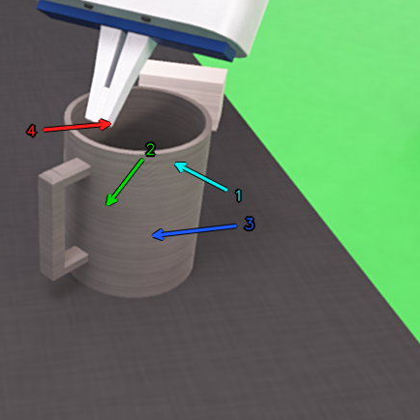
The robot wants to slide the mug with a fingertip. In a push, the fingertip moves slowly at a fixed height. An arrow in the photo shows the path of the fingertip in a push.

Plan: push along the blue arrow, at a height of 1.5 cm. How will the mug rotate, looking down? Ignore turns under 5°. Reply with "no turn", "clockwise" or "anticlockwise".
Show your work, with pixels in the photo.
The push goes from (235, 226) to (154, 235).
In the photo, it goes mostly left.
The center of mass is at (125, 203). Projected to the push's height, it's at (122, 240).
The push's line passes through the center of mass.
Pushing left, through the center of mass, slides it with almost no turn.
Answer: no turn
